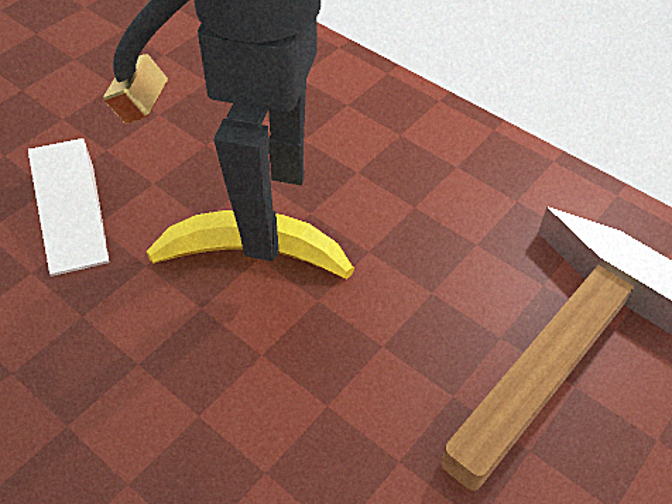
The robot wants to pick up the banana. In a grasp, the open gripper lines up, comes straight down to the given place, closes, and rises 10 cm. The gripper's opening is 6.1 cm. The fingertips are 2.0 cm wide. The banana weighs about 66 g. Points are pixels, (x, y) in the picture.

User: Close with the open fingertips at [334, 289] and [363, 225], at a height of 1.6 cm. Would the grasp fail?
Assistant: Yes.
